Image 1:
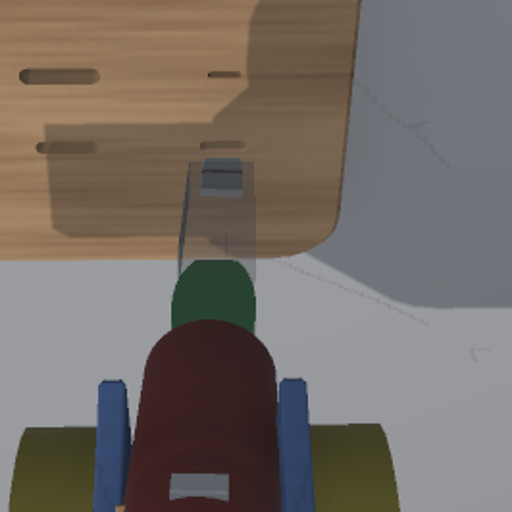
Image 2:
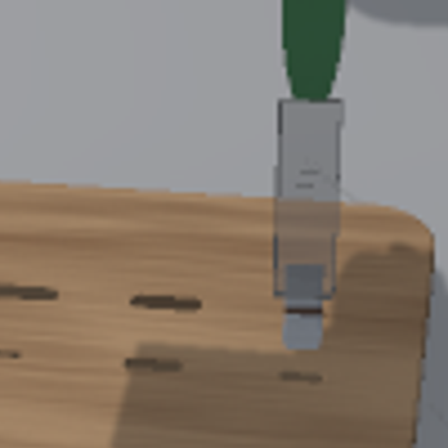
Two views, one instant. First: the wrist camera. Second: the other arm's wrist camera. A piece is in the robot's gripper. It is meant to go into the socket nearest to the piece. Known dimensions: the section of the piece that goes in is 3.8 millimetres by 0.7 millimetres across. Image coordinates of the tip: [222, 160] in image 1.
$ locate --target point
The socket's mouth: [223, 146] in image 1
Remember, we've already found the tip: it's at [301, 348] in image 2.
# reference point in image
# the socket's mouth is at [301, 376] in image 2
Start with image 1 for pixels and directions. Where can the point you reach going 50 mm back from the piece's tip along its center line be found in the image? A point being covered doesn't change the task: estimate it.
[205, 459]
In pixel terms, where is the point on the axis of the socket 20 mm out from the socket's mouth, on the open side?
[228, 324]
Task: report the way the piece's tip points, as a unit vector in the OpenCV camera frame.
[0.04, -0.23, 0.97]
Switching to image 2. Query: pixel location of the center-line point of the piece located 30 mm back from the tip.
[313, 33]
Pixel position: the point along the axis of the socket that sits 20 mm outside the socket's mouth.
[307, 212]
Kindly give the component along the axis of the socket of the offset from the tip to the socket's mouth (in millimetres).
3 mm
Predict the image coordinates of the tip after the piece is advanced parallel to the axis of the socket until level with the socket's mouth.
[300, 369]
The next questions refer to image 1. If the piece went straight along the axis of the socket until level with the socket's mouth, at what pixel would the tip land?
[222, 139]
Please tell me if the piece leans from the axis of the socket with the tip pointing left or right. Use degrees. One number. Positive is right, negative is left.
1.6
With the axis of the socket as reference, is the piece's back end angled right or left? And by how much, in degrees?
Left, 1.6°
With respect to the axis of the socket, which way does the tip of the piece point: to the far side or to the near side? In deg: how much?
Far side, 29.5°
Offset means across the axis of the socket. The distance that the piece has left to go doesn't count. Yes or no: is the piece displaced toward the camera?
Yes
